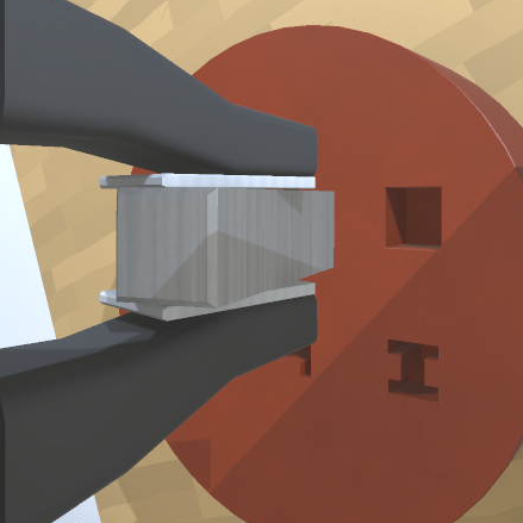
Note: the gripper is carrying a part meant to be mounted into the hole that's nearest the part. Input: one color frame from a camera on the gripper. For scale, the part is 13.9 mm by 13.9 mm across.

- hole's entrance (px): (412, 218)
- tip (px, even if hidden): (300, 228)
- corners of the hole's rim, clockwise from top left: (384, 187), (441, 187), (441, 250), (385, 247)
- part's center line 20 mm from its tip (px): (253, 234)
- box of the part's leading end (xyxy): [270, 195, 331, 261]
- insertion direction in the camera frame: [0.52, 0.00, 0.85]
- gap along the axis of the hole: 49 mm
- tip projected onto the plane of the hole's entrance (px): (410, 218)

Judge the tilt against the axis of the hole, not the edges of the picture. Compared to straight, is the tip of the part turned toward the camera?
No

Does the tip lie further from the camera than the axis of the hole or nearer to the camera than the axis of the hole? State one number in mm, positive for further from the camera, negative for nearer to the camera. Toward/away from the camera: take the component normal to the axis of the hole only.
0

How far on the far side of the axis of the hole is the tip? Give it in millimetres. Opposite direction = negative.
0

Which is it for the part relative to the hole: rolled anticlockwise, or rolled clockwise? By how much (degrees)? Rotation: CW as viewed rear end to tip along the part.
0°
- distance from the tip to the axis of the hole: 0 mm
